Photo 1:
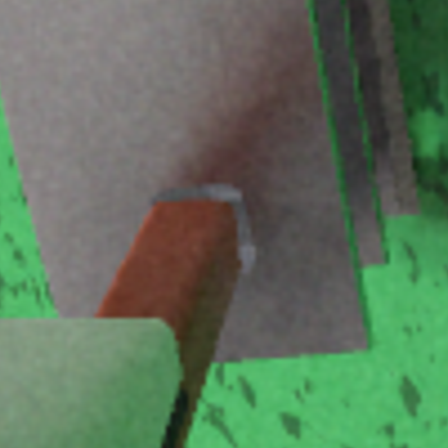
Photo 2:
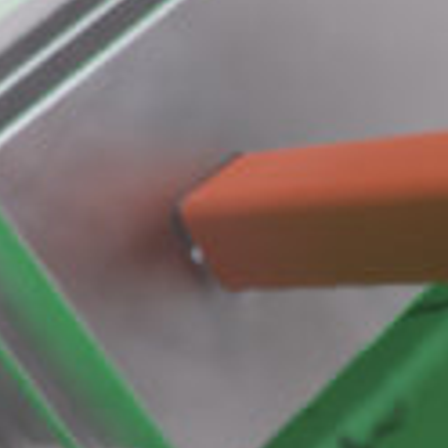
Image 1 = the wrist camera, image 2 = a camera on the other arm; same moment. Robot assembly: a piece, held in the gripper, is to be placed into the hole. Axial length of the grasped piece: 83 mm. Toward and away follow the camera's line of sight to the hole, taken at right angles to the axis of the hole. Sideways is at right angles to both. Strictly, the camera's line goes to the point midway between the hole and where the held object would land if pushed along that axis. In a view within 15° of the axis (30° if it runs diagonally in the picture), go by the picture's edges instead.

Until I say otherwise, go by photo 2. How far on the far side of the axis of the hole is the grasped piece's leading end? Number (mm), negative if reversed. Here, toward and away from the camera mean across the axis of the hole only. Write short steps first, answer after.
Photo 2: tip at (238, 222), hole at (244, 225)
Photo 1: tip at (195, 240), hole at (201, 232)
Let g be the gap along the axis, d the offset away from photo 2's camera, and s the offset downward in photo 2
s ≈ -0.3 mm
In photo 2 it looks -0.5 mm out along the axis: 0.45 g + 0.89 d = -0.5
In photo 1 it looks 1.1 mm out along the axis: 0.48 g - 0.88 d - 0.01 s = 1.1
Solving: g = 0.7 mm, d = -0.9 mm
So: -0.9

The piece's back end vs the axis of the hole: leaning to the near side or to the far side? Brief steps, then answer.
If it were straight, the piece would be seen about 27° from end-on
It's seen about 32° from end-on
Its back end leans 32 - 27 = 5° to the far side, so its tip points to the near side
So: Far side

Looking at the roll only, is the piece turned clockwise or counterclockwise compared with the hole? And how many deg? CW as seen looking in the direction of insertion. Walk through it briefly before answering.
Across its tip, its midline runs from (212, 175) to (264, 268)
Matched to the hole, that would run from (209, 178) to (267, 266)
So it's rolled about 4° clockwise
So: Clockwise, 4°

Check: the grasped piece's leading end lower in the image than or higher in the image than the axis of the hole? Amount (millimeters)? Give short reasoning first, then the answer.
Tip at (238, 222), hole at (244, 225)
Gap along the axis ≈ 0.7 mm
Pushed straight in, it lands at (235, 222)
Its miss has a component of 3.3 px toward the top of the picture
Scale that way ≈ 11.14 px/mm
Offset = 3.3 / 11.14 = 0.3 mm
So: Higher, 0.3 mm
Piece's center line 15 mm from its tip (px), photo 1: (173, 294)
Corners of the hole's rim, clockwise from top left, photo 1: (143, 191), (240, 182), (259, 273), (165, 281)
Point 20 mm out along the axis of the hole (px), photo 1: (162, 319)
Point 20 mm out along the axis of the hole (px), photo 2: (351, 213)
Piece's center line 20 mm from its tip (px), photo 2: (365, 212)
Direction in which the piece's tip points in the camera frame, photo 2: [-0.66, 0.17, 0.73]
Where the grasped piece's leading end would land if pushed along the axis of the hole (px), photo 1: (196, 237)
